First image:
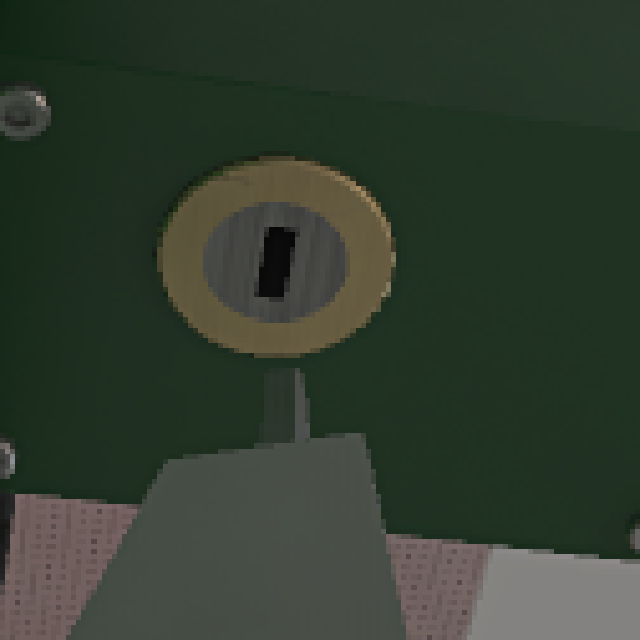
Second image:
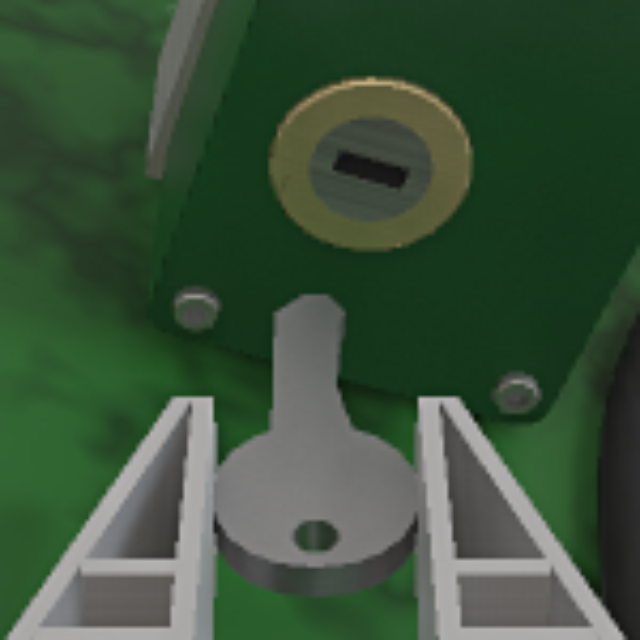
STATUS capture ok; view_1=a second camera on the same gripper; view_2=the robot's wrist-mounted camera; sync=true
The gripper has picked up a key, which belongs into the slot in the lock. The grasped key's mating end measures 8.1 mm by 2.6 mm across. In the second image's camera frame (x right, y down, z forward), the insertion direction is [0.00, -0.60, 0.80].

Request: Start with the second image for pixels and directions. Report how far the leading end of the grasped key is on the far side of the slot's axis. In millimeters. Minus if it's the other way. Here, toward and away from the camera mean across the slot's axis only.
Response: -2.6
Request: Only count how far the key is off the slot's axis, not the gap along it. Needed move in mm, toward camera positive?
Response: -2.6 mm
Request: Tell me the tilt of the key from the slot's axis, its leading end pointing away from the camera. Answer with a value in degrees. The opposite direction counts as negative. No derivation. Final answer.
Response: 0
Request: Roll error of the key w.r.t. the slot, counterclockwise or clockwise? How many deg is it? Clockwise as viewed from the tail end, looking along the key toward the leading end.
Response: Counterclockwise, 19°
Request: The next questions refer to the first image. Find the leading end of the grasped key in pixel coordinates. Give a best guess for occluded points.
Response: (288, 386)
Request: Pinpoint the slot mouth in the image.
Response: (275, 263)
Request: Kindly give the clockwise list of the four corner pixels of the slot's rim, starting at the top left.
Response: (266, 225), (297, 228), (284, 300), (254, 296)
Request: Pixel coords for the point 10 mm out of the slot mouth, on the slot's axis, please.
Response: (274, 322)
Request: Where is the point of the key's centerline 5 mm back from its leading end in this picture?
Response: (288, 422)
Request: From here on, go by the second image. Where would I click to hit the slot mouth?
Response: (370, 170)
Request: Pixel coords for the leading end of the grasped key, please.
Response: (315, 305)
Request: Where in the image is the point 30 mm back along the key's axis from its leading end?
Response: (315, 511)
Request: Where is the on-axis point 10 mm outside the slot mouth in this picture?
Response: (373, 220)
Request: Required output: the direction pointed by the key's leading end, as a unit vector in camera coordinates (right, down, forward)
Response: [0.00, -0.60, 0.80]
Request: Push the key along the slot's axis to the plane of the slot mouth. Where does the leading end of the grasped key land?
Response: (315, 151)
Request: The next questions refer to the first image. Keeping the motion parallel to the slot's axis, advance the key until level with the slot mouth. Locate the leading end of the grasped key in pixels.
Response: (288, 205)
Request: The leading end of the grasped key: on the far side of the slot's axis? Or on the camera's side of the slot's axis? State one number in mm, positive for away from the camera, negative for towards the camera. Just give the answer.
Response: -6.6
